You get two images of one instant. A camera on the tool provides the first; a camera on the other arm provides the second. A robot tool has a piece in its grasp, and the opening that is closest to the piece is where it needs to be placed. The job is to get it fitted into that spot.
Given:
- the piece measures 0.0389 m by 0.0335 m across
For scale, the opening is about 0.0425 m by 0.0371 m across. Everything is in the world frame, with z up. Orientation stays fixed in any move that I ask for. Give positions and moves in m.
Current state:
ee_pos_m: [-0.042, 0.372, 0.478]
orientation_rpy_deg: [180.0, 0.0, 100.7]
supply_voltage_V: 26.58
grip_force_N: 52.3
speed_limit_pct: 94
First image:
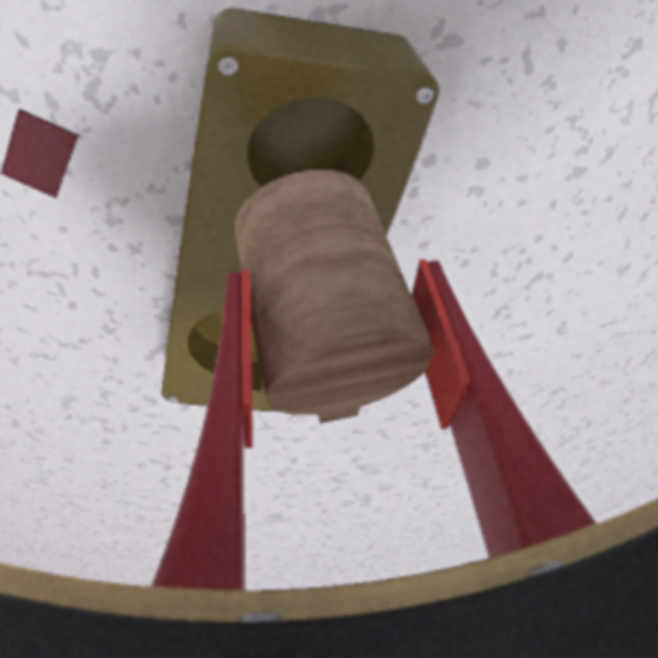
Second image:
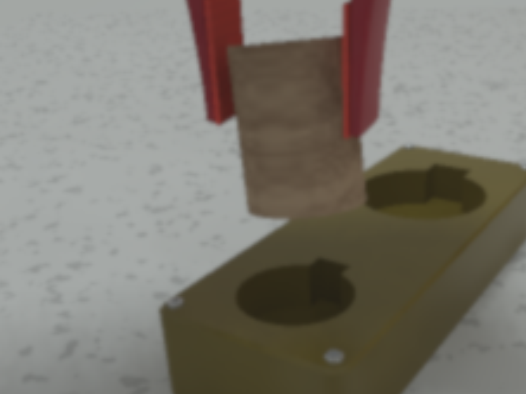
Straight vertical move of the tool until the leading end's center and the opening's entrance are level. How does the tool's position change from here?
[0.000, 0.000, -0.031]
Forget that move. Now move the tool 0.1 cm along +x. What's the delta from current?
[0.001, 0.000, 0.000]
